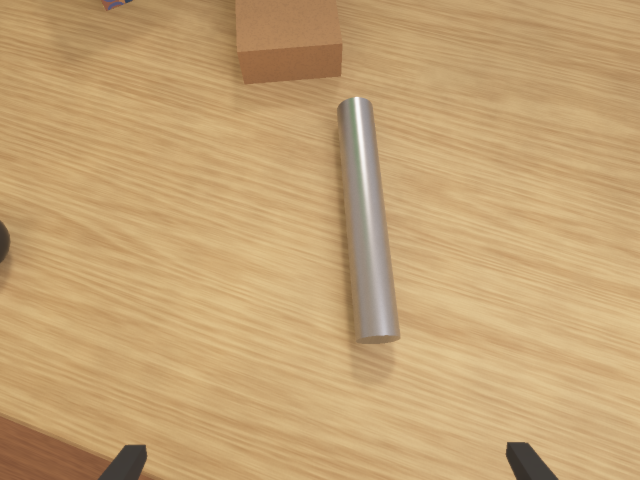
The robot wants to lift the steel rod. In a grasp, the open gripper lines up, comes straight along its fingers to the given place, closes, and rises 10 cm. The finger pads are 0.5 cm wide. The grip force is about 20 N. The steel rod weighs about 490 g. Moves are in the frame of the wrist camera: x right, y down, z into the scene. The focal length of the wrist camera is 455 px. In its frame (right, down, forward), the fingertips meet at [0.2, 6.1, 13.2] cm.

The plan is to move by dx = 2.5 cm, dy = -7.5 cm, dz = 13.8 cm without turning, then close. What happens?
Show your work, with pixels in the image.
Open fingertips: [276, 216] and [452, 214]
Their height above the table: 0.6 cm
Way in: clear.
The fingers overlap it by 2.4 cm from their tips.
Width at the pads: 2.3 cm
Once gripped, the pads press on it head-on.
Weight: about 490 g
Center of mass: [365, 211]
The pads can hold that.
Answer: It's held firmly, and lifts cleanly.
